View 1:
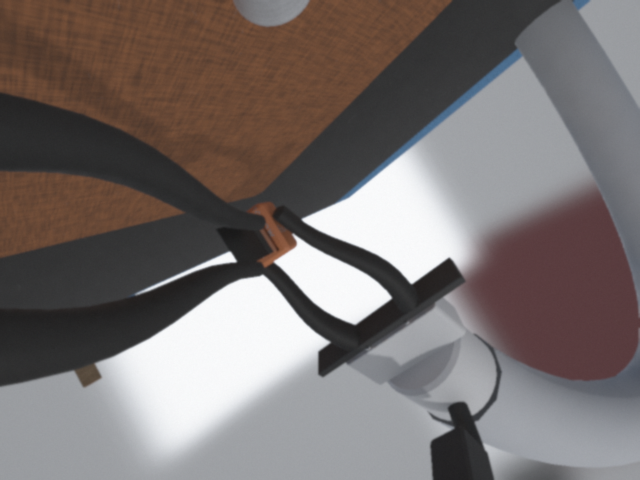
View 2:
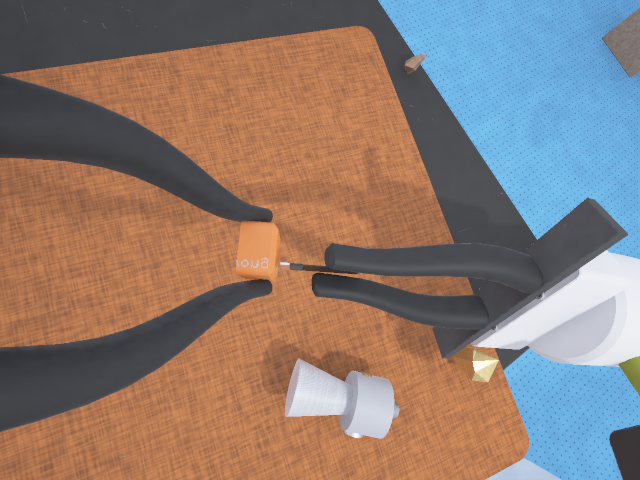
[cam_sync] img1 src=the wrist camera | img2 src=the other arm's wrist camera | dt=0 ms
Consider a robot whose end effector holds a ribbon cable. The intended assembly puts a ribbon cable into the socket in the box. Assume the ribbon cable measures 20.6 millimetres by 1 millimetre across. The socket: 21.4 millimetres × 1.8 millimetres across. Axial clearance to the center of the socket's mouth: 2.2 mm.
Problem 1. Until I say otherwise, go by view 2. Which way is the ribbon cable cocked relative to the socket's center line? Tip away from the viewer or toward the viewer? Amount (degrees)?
0.0 degrees
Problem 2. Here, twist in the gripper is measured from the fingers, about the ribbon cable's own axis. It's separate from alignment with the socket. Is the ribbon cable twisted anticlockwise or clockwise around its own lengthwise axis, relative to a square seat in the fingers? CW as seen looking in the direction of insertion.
anticlockwise
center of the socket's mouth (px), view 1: (267, 234)
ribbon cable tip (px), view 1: (265, 234)
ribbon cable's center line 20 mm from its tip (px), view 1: (248, 241)
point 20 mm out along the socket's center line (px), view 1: (250, 240)
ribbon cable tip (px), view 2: (281, 266)
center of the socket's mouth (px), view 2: (276, 265)
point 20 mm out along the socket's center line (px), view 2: (318, 268)
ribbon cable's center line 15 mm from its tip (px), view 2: (312, 268)
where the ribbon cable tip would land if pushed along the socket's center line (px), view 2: (276, 265)
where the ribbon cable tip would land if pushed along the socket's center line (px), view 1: (267, 234)
